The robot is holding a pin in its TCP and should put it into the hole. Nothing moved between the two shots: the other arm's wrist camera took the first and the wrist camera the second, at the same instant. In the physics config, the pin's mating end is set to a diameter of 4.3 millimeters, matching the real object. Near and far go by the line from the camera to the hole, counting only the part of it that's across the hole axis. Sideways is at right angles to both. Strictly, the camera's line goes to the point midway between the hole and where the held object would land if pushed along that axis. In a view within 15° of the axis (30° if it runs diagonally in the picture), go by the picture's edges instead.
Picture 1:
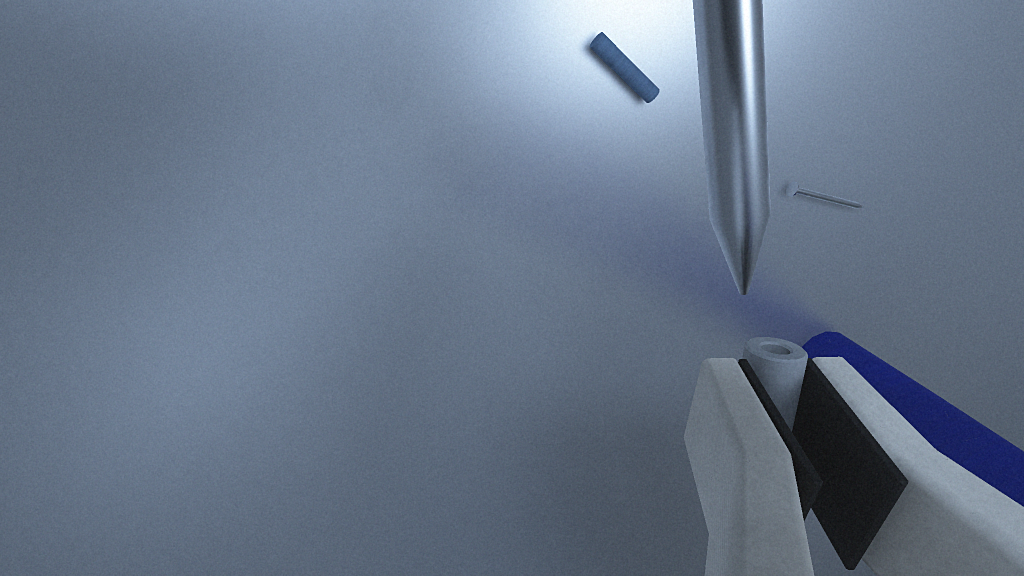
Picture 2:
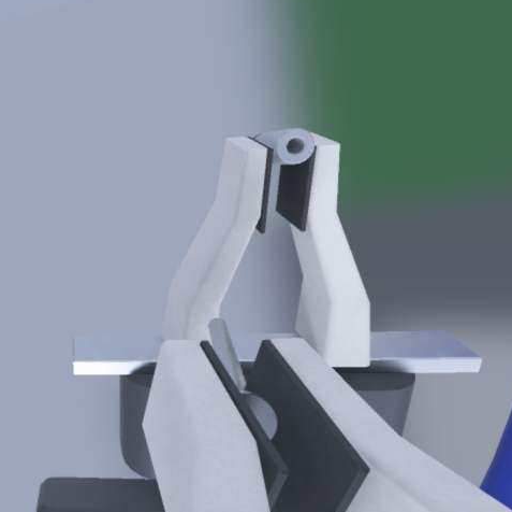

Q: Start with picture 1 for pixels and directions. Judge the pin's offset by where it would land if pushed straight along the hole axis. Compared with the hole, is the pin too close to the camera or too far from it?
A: Too close
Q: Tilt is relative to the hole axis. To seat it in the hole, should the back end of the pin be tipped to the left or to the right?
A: right
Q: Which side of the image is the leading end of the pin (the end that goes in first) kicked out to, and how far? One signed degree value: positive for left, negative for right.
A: -10.3°
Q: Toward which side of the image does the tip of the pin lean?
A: Right
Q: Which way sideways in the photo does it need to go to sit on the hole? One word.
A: right
